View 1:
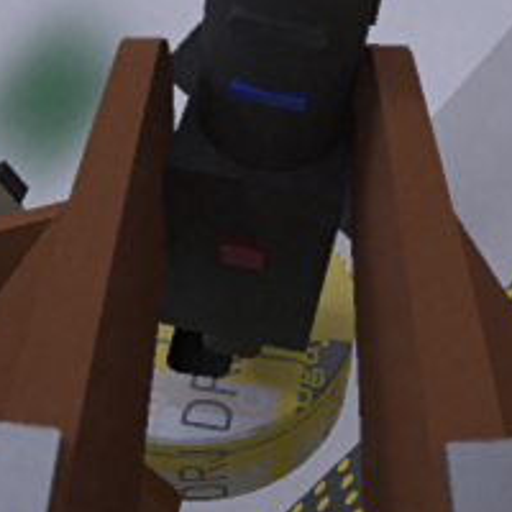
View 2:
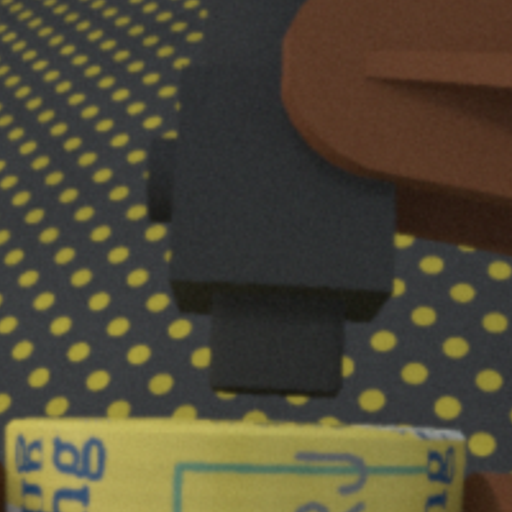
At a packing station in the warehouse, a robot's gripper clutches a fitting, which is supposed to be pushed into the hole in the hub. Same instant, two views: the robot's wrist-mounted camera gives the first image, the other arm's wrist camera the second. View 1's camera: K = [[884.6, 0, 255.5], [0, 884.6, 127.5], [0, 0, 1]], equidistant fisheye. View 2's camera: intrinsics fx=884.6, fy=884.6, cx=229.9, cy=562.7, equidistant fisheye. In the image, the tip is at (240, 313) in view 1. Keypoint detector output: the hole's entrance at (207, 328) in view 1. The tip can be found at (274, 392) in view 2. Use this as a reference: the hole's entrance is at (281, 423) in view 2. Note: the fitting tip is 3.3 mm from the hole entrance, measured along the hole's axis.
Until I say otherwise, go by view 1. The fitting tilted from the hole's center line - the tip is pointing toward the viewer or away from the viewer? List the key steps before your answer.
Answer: If it were straight, the fitting would be seen about 39° from end-on
It's seen about 37° from end-on
Its rear end leans 39 - 37 = 2° toward the viewer, so its tip points away from the viewer
Final answer: Away

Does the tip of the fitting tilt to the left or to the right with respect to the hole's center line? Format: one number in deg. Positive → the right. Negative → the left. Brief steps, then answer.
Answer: Tip at (240, 313)
30 mm back along its center line: (267, 140)
If it were straight, that would be at (242, 133)
The difference has a component of 25.1 px to the right
At about 9.53 px/mm, that's 25.1 / 9.53 = 2.6 mm
Its rear end leans asin(2.6 / 30) = 5° that way, so its tip points to the left
Final answer: -5

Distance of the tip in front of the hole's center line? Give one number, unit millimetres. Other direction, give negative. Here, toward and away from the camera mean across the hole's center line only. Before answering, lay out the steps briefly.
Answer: View 1: tip at (240, 313), hole at (207, 328)
View 2: tip at (274, 392), hole at (281, 423)
Let g be the gap along the axis, d the offset away from view 1's camera, and s the offset to the right in view 1
s ≈ 4.3 mm
In view 1 it looks 1.8 mm out along the axis: 0.61 g + 0.79 d - 0.02 s = 1.8
In view 2 it looks 3.4 mm out along the axis: 1.0 g + 0.01 s = 3.4
Solving: g = 3.4 mm, d = -0.2 mm
Final answer: 0.2

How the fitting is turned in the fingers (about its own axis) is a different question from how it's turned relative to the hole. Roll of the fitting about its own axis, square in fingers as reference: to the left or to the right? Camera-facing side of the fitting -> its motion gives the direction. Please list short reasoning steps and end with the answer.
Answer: Across its tip, its midline runs from (213, 307) to (266, 318)
Square in the fingers, that would run from (213, 310) to (267, 315)
So it's rolled about 8° to the left
Final answer: Left

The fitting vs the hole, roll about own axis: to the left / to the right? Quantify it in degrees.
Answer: 0°
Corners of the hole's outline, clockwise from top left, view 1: (187, 280), (248, 288), (228, 380), (162, 370)
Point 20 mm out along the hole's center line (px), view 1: (203, 222)
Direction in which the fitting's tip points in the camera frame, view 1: [-0.11, 0.75, 0.65]
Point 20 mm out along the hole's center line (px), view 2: (286, 235)
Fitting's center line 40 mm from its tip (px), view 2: (286, 63)
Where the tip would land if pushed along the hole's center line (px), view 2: (273, 422)
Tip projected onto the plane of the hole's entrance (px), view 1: (239, 328)

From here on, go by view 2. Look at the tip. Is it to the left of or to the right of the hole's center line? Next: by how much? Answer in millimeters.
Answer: Left, 0.9 mm
